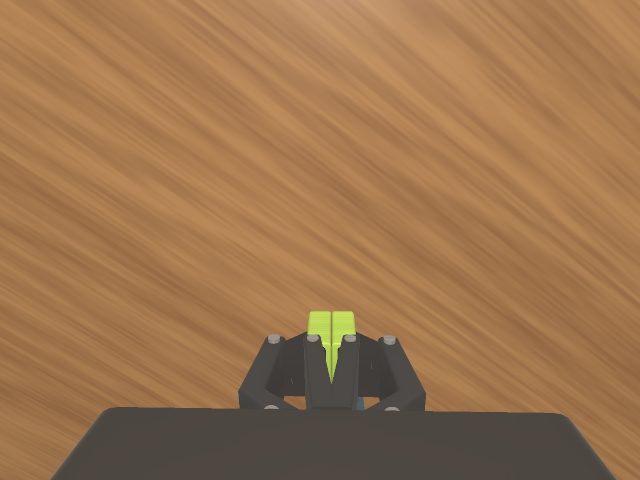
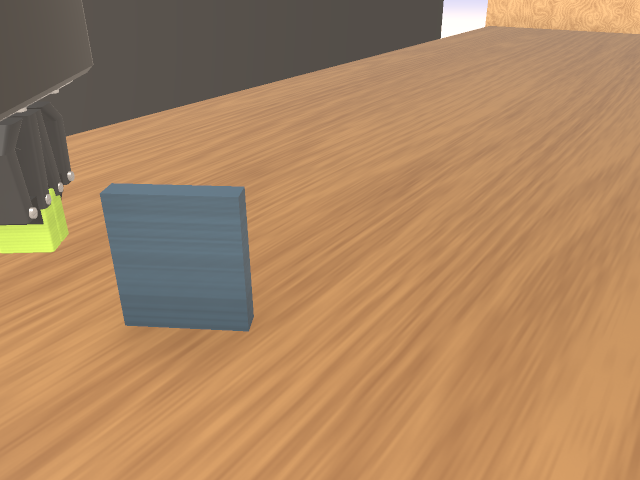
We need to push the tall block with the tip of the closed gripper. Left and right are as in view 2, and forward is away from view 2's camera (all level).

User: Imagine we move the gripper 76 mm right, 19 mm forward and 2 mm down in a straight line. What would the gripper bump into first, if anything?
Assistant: The tall block
